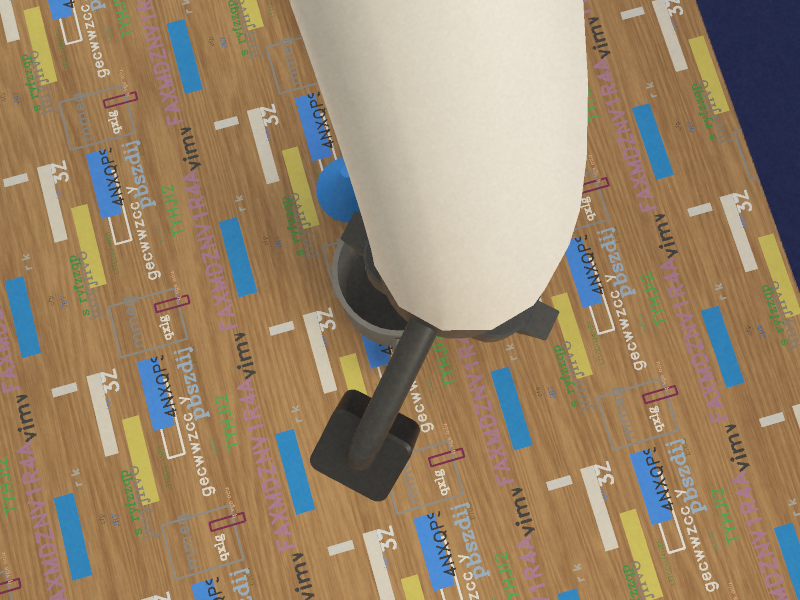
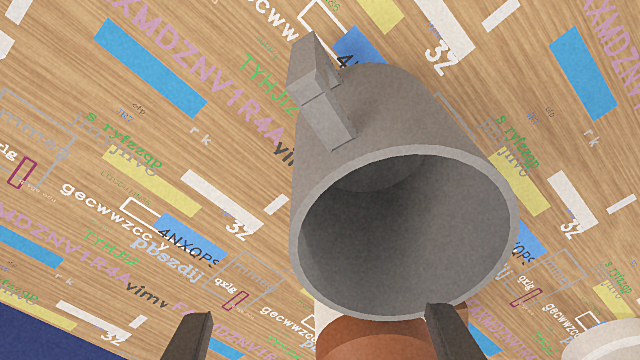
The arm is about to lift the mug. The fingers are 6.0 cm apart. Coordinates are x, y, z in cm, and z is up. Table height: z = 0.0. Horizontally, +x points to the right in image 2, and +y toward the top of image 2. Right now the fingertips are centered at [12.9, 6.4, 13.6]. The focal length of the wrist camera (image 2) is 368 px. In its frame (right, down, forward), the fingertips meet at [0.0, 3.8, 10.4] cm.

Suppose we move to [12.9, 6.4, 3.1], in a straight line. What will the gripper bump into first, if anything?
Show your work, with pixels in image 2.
Path of the gripper's tip: [319, 313] to [313, 146]
Height above the table: 13.6 cm to 3.1 cm
Nothing is in the way.
Answer: Nothing
